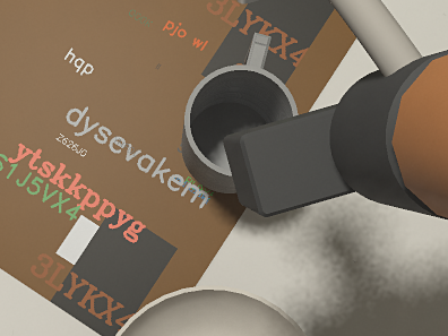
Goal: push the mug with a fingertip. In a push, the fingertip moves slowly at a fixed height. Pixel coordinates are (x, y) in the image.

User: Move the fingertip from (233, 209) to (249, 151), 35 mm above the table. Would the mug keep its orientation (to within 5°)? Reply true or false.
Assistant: false
